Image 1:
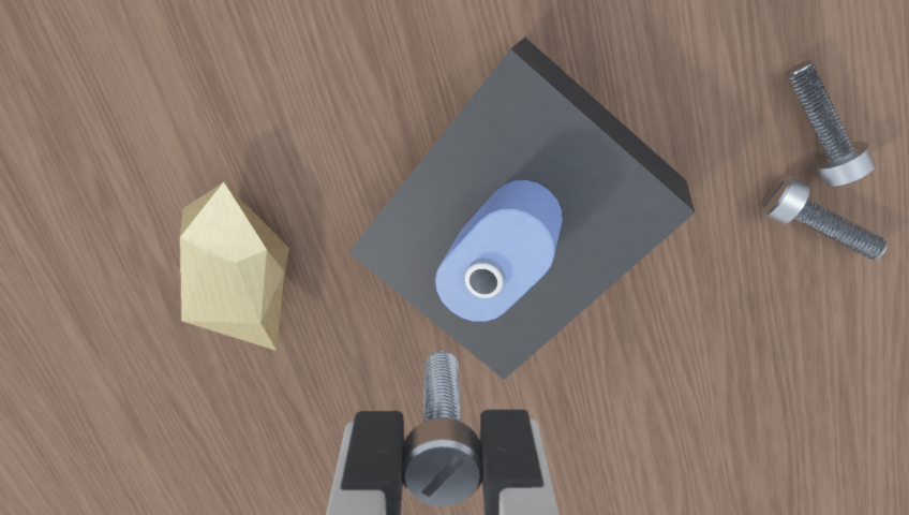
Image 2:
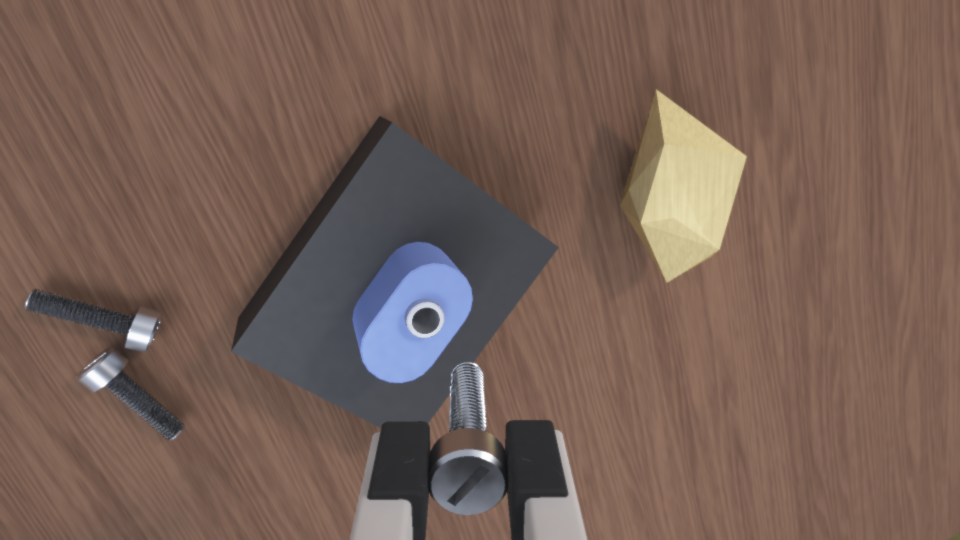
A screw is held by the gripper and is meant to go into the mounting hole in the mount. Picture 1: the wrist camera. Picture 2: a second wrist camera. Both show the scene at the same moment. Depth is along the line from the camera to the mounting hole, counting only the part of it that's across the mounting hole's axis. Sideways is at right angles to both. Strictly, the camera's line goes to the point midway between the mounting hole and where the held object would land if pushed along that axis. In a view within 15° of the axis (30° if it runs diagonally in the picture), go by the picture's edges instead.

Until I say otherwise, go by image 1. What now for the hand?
Tilt the screw's tail end 13° to the left and 9° away from the viewer, pivoting on its tip. Move the screw 1.3 mm to the right and 2.3 mm toward the viewer. Then guide it straight in.
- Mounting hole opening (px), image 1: (483, 281)
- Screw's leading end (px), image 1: (441, 364)
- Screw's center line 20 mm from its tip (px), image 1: (442, 414)
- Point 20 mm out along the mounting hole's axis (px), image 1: (468, 315)
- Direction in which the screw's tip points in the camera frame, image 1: [-0.02, -0.37, 0.93]
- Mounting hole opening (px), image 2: (425, 320)
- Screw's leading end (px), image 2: (467, 375)
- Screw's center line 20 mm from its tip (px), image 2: (467, 424)
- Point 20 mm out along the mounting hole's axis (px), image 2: (440, 347)
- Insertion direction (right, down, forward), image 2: [-0.28, -0.29, 0.92]
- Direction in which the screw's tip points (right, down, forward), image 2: [-0.02, -0.37, 0.93]
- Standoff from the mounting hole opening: 41.0 mm
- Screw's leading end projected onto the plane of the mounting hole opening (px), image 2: (432, 314)
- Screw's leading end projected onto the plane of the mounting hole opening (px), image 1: (476, 286)
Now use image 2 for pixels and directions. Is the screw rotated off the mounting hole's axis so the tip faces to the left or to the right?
Right
